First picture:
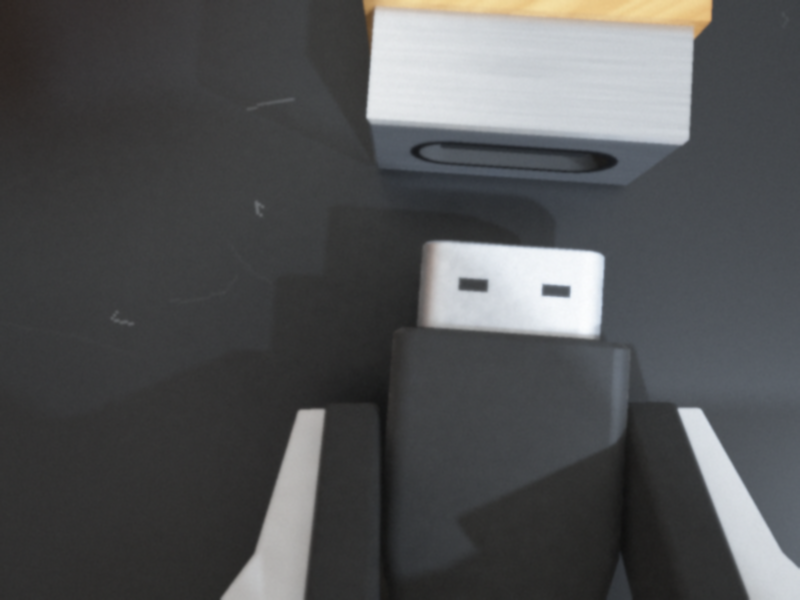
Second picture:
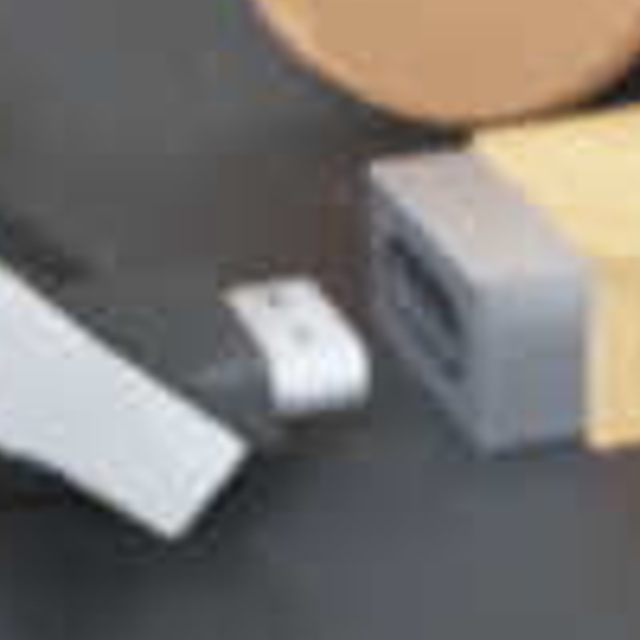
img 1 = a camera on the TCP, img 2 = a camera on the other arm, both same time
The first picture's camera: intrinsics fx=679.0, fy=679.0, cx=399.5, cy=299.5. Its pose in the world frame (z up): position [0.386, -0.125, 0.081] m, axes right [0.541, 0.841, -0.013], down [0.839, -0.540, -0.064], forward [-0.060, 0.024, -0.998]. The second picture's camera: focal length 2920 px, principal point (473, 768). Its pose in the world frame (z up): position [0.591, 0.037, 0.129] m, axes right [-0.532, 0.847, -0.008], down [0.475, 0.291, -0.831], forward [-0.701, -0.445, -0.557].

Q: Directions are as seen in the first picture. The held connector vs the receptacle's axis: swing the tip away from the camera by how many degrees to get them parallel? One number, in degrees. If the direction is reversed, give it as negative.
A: 0
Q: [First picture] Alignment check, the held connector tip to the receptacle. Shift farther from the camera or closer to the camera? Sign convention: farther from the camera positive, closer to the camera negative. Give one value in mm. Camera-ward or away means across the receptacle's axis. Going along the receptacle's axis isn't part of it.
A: -1.8
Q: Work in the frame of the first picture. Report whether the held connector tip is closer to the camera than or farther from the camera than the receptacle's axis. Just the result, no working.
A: Farther
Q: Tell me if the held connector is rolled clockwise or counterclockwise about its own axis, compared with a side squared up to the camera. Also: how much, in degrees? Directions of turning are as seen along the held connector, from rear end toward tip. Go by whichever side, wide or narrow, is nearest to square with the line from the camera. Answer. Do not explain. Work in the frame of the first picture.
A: Clockwise, 8°
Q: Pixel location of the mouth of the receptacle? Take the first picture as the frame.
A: (512, 157)
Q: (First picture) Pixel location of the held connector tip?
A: (512, 249)
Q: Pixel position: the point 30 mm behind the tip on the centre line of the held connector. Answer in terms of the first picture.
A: (494, 533)
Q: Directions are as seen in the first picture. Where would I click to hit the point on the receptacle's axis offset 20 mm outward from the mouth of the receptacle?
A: (501, 346)
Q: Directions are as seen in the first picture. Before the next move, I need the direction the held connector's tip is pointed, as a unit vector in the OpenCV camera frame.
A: [0.07, -1.00, 0.06]
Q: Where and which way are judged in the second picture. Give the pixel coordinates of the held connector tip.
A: (333, 340)
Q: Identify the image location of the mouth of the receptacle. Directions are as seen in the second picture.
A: (423, 305)
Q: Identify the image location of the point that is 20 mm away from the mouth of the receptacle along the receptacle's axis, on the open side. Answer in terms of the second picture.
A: (224, 338)
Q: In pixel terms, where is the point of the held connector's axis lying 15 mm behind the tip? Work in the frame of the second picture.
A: (181, 366)
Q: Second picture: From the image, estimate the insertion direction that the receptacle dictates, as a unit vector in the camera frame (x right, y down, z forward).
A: [0.93, -0.21, 0.29]
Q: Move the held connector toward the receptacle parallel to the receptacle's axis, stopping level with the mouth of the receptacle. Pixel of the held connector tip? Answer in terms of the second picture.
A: (427, 324)
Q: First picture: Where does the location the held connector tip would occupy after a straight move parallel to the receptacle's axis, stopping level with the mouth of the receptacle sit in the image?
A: (518, 162)
